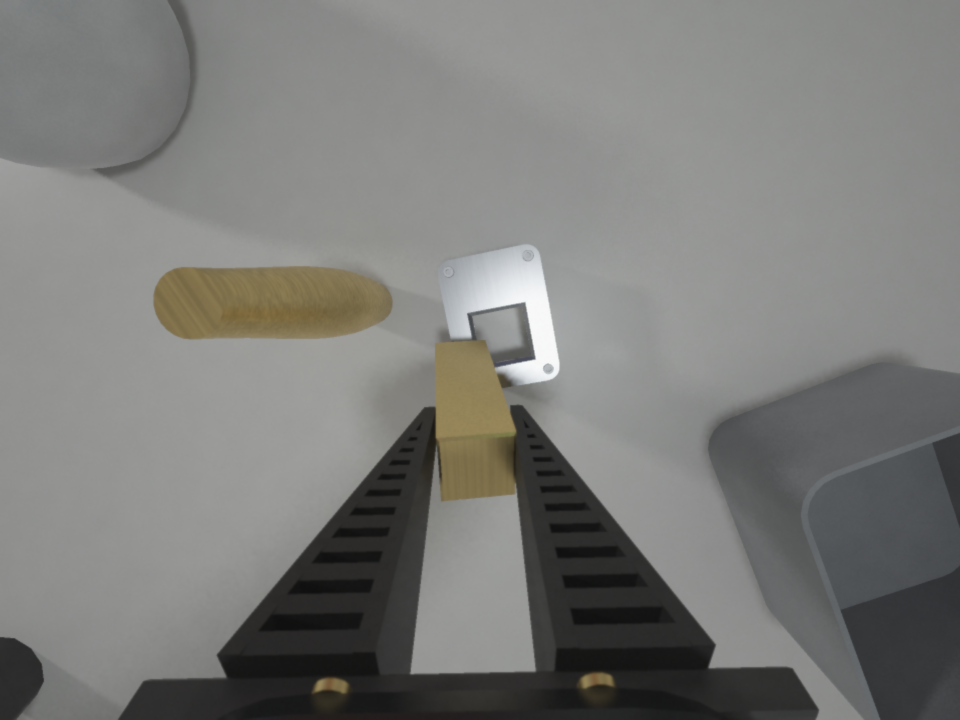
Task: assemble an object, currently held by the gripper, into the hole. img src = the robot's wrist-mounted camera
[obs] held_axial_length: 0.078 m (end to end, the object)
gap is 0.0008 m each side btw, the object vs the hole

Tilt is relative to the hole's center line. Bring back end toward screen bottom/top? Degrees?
Toward screen top, 15°
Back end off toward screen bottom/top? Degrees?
Toward screen bottom, 15°
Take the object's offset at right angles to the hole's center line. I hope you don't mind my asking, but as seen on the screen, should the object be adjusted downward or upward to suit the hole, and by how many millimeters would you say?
Upward, 12 mm
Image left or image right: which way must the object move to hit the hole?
Image right
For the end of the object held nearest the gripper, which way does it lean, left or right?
right
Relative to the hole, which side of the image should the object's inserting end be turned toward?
Right
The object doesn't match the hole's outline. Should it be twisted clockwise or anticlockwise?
anticlockwise
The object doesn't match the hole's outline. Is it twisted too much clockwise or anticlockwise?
clockwise
